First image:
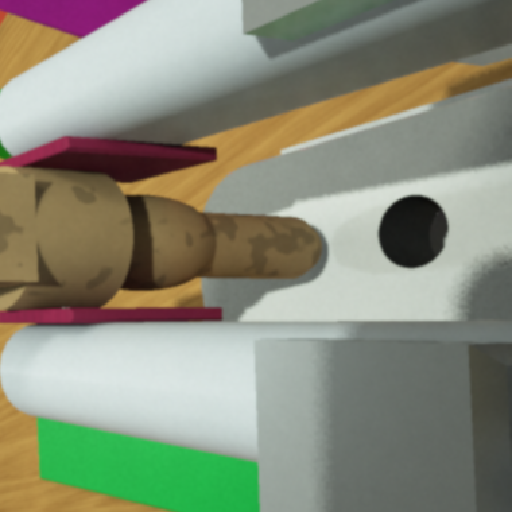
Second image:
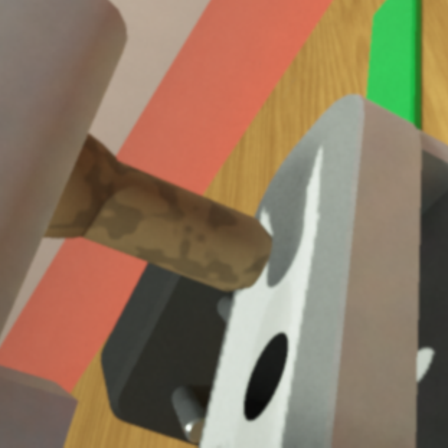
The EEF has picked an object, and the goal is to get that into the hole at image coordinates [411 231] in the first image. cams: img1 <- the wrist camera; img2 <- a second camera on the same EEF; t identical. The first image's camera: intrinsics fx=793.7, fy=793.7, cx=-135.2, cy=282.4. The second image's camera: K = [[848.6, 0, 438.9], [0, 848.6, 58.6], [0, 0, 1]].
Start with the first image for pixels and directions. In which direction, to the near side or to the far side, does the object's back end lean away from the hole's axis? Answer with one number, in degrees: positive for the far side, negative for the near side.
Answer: -2

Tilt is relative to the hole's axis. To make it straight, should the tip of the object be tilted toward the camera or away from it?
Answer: The tip should be tilted 2° toward the camera.

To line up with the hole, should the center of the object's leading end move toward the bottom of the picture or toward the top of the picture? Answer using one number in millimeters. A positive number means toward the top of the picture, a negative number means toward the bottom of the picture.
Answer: 2.2

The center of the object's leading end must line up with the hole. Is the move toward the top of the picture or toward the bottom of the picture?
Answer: Up

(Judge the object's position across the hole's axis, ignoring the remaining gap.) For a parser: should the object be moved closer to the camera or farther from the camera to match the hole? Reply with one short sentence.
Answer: It should be moved closer to the camera.

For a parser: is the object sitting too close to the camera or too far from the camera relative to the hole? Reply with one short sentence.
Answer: It is too far from the camera.

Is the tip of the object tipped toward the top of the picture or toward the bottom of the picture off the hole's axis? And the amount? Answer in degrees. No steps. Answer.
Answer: 0°

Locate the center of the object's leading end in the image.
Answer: (301, 248)

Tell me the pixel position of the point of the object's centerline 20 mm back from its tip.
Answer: (164, 243)

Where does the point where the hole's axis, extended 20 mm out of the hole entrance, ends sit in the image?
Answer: (260, 226)

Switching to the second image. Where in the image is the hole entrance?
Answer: (265, 375)

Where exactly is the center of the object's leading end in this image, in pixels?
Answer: (258, 261)

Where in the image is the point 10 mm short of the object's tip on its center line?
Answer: (164, 223)

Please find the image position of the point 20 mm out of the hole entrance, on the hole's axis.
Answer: (47, 293)

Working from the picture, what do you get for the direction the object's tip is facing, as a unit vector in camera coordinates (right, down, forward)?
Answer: [0.81, 0.45, 0.39]

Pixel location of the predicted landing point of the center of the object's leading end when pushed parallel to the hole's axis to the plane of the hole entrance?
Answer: (282, 271)

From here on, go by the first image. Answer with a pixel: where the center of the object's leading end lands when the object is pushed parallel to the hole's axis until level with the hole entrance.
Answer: (320, 248)

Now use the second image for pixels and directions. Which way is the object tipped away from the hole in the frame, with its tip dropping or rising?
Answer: rising

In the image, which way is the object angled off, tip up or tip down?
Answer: Tip up
